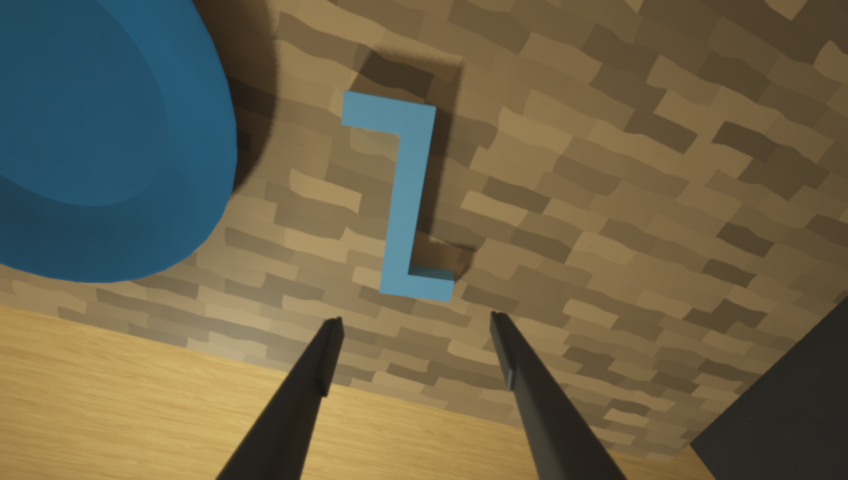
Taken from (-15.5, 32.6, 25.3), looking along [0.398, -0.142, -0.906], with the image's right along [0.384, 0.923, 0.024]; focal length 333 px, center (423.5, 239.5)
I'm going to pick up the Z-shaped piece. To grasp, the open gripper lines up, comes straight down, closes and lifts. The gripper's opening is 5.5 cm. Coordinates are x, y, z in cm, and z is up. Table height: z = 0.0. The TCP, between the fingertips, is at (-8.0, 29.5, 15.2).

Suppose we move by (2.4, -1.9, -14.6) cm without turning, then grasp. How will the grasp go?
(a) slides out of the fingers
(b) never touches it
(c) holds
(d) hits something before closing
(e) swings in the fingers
c
